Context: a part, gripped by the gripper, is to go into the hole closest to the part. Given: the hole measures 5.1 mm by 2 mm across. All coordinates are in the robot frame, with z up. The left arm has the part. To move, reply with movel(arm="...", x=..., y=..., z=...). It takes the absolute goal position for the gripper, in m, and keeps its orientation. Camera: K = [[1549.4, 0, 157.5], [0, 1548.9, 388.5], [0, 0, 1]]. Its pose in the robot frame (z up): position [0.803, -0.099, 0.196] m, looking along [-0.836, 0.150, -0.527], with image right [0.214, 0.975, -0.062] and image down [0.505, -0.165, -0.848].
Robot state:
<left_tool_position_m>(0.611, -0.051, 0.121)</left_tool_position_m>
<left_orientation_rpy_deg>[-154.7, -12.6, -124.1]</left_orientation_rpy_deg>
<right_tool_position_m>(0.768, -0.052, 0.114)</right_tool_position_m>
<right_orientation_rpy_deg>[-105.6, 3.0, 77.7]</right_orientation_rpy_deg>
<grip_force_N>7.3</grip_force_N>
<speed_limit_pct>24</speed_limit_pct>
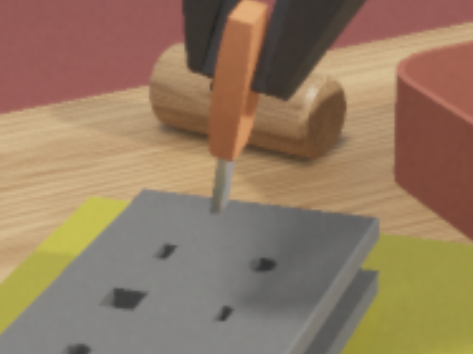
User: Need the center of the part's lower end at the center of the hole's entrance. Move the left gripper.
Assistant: movel(arm="left", x=0.612, y=-0.051, z=0.104)

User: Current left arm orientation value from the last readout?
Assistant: [-154.7, -12.6, -124.1]

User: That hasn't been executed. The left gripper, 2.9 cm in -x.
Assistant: movel(arm="left", x=0.582, y=-0.051, z=0.121)
